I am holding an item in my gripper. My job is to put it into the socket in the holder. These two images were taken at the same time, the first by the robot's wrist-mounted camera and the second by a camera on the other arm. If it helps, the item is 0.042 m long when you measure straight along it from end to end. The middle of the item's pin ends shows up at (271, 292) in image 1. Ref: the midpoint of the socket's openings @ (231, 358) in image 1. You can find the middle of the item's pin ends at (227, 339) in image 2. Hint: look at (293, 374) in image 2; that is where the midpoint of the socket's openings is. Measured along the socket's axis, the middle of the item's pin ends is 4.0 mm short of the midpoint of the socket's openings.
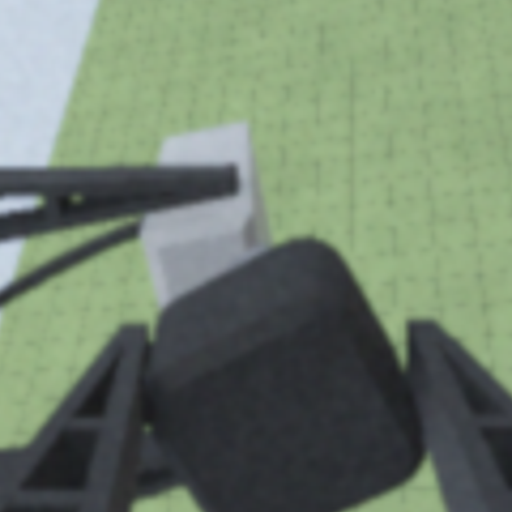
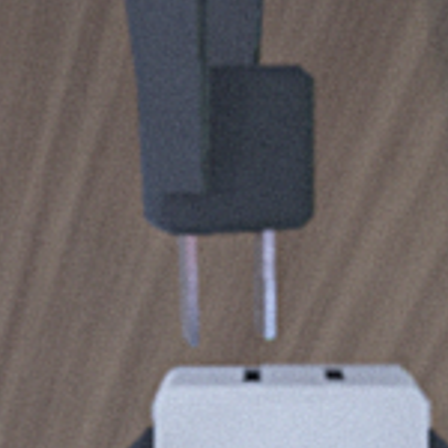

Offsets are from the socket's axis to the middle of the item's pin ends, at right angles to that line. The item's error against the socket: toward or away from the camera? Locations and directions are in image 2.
Away
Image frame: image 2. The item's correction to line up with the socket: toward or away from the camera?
Toward
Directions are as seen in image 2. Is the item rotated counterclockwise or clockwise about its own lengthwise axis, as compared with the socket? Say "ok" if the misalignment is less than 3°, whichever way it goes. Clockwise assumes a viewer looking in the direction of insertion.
counterclockwise
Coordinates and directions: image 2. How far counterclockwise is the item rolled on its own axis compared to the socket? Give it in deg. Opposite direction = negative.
17.4
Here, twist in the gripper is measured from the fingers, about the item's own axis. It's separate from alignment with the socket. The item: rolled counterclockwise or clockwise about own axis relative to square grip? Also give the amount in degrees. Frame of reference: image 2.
counterclockwise, 27.8°
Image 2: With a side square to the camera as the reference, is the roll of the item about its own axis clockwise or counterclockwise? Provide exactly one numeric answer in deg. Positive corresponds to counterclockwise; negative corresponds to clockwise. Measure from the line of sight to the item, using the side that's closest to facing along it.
14.5
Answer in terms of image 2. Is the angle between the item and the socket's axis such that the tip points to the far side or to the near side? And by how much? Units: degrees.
0.0°
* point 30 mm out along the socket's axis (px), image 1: (230, 462)
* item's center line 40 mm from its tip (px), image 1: (283, 428)
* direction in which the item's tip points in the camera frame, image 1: [0.09, -0.29, 0.95]
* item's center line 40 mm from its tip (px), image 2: (221, 86)
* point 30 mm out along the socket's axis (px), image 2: (293, 178)
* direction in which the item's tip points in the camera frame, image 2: [0.04, 0.97, 0.24]
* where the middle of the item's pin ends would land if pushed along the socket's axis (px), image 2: (228, 362)
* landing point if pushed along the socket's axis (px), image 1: (271, 282)
